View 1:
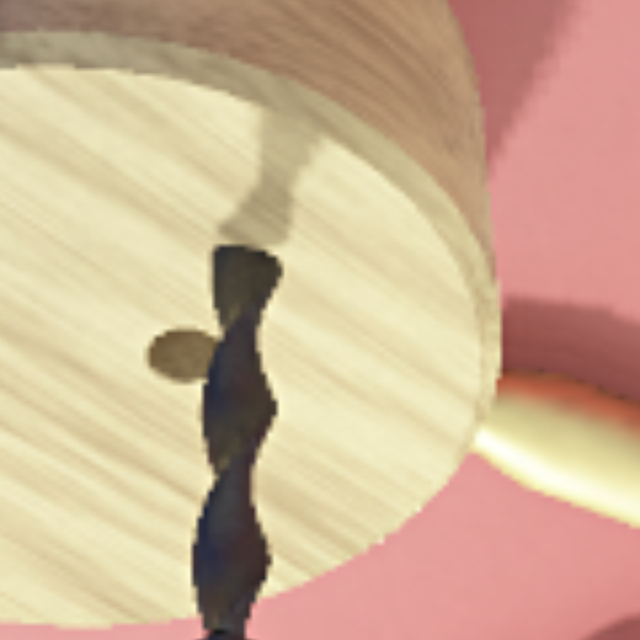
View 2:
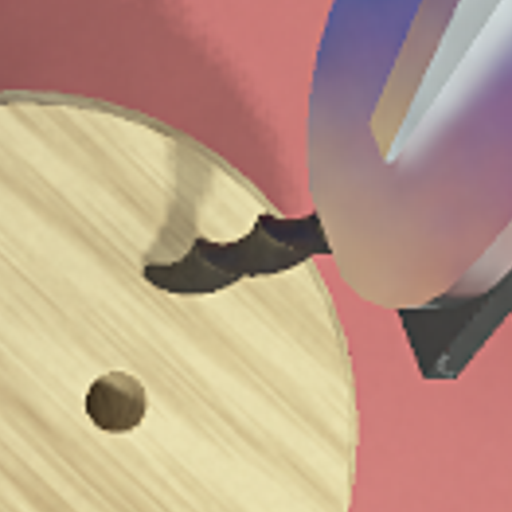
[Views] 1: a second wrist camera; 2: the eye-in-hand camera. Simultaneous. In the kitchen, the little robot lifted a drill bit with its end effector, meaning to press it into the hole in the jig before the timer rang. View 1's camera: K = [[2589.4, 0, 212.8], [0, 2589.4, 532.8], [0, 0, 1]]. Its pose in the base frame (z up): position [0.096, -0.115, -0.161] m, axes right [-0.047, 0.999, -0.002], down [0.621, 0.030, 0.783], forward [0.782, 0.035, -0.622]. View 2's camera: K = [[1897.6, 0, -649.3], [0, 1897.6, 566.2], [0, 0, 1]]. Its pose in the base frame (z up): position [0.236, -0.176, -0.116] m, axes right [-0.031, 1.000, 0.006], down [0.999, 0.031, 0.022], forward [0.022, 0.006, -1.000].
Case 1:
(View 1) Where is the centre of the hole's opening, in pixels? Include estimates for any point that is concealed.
(185, 356)
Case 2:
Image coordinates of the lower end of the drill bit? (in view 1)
(246, 258)
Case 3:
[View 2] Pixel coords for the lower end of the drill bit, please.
(168, 277)
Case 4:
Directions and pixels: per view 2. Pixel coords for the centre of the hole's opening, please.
(117, 401)
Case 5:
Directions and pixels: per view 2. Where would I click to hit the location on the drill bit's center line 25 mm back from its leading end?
(306, 230)
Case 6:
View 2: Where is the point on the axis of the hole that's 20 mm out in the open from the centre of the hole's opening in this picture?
(227, 384)
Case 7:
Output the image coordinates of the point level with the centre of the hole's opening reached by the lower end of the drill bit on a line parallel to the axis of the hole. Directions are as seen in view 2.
(163, 278)
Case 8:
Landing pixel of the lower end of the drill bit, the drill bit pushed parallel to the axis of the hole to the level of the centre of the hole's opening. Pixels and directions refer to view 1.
(246, 246)
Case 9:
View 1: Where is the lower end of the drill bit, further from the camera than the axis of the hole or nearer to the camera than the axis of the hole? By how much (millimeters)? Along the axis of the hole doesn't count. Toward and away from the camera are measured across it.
nearer, 10.3 mm
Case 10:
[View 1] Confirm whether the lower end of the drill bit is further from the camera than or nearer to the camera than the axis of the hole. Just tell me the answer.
nearer
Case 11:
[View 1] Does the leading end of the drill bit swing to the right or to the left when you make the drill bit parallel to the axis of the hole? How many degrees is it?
left, 2°
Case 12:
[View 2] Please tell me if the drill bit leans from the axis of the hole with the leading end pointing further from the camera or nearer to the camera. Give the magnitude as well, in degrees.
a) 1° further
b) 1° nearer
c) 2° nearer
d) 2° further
d
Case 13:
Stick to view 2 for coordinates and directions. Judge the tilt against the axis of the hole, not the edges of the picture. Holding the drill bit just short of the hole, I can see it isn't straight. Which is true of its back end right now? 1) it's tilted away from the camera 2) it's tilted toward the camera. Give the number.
2
